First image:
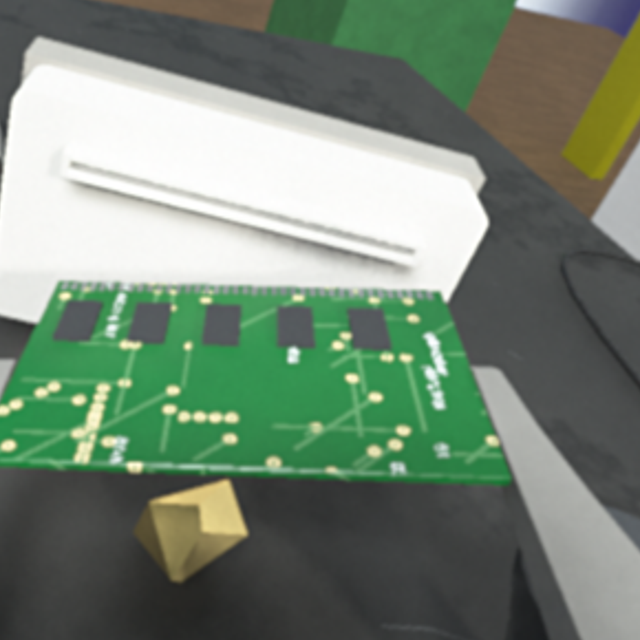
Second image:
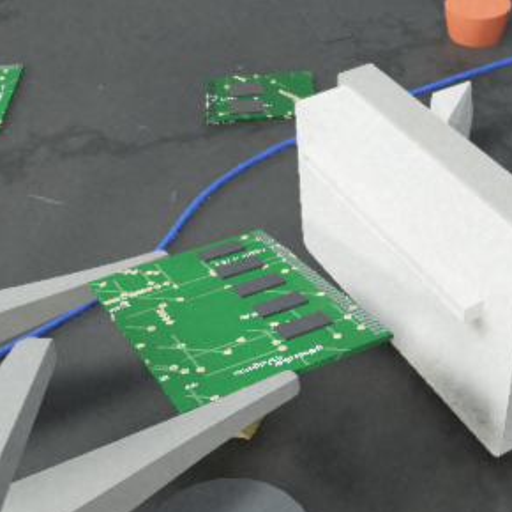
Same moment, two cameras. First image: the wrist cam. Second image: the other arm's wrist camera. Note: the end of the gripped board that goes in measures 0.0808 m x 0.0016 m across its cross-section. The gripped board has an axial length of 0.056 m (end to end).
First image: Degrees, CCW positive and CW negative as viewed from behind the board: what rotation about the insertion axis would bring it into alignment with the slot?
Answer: -15°
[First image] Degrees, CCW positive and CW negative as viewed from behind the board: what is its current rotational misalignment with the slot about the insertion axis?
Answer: 15°
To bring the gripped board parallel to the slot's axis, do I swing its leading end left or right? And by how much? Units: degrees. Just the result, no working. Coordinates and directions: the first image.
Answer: 1° left
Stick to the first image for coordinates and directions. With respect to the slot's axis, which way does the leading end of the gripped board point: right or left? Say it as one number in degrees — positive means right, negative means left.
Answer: 1
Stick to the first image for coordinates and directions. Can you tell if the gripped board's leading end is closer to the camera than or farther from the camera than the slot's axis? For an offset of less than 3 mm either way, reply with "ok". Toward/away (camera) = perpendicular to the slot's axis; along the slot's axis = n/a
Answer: Farther
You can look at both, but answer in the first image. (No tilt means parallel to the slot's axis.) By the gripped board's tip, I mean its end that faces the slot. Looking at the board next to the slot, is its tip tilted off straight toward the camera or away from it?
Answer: Its tip is tilted off away from the camera.
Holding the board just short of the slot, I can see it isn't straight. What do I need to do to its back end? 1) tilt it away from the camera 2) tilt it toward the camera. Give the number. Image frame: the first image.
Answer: 1
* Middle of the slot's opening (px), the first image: x=246, y=211
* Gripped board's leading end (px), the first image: x=247, y=287
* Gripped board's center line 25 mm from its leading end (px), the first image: x=243, y=354
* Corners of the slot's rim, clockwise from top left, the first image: x=75, y=163, x=411, y=249, x=407, y=257, x=74, y=172
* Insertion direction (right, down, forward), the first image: [0.03, -0.57, 0.82]
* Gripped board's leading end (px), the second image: x=319, y=277
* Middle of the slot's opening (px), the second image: x=374, y=228
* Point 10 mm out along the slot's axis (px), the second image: x=345, y=240
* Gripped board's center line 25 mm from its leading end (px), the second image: x=239, y=304
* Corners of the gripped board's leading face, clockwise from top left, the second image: x=263, y=230, x=390, y=330, x=390, y=335, x=264, y=235
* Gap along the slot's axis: 19.9 mm
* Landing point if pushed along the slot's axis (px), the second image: x=378, y=251
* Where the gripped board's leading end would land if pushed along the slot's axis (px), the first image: x=247, y=240
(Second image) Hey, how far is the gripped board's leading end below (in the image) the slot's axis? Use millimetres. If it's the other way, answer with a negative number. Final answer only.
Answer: 6.7
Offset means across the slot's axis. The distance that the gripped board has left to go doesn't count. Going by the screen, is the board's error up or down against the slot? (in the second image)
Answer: The error is down on the screen.
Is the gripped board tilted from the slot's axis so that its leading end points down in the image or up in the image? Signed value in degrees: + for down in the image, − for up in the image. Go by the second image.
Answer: 4
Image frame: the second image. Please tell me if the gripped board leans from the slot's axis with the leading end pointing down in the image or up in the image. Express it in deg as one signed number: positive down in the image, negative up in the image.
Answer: 4
